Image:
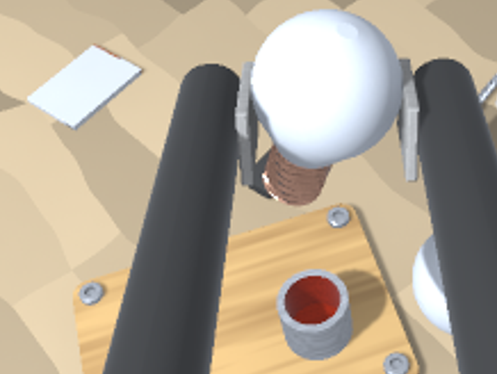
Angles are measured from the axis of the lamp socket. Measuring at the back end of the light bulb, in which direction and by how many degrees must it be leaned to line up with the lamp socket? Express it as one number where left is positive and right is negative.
+20°

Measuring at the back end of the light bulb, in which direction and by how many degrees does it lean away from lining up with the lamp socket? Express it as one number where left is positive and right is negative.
-20°

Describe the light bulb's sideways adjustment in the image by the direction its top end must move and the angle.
Left, 20°

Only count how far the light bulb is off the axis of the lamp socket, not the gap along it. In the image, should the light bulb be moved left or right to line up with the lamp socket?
Left

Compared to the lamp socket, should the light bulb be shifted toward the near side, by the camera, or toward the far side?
Toward the near side, 5 mm.

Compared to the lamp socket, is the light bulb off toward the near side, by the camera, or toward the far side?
Toward the far side, 5 mm.
